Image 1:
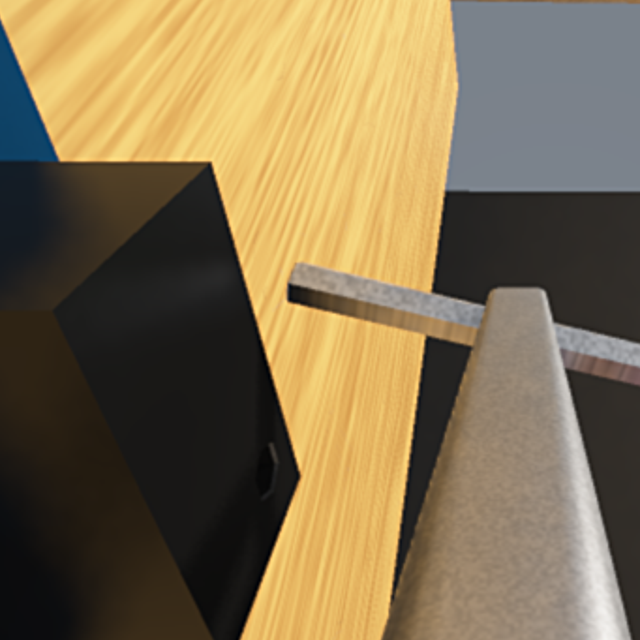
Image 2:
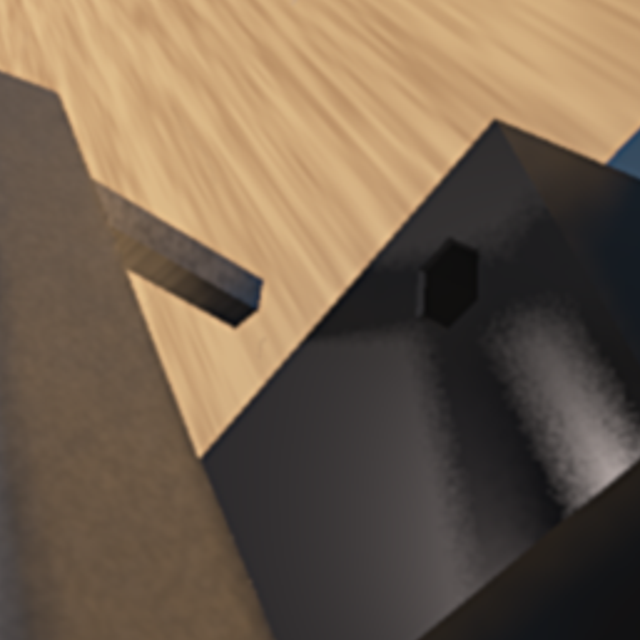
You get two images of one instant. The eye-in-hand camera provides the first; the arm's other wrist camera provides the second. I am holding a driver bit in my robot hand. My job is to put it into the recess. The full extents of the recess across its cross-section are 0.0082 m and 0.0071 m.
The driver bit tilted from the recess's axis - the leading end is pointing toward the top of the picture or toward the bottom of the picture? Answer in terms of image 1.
Up
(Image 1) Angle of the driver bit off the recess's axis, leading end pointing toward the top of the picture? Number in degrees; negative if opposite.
14
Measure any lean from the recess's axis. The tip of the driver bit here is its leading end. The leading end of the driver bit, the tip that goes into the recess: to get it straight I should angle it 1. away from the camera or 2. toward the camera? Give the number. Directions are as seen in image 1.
1
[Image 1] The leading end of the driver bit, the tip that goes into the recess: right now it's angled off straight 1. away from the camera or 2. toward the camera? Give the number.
2
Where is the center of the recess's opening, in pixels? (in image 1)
[267, 470]
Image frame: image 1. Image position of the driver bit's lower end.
[292, 281]
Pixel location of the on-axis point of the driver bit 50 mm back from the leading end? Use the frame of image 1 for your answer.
[599, 354]
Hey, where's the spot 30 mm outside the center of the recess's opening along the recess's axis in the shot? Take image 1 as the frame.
[463, 467]
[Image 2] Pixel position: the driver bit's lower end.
[243, 300]
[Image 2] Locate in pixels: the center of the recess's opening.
[446, 284]
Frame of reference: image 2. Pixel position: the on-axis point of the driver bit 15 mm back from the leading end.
[145, 244]
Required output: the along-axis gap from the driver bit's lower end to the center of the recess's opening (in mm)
3.5 mm
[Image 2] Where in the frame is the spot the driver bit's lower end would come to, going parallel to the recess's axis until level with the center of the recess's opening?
[270, 309]
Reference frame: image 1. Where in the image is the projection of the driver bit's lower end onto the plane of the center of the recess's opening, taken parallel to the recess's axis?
[269, 281]
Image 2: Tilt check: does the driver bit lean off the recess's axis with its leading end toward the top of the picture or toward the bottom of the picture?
Down
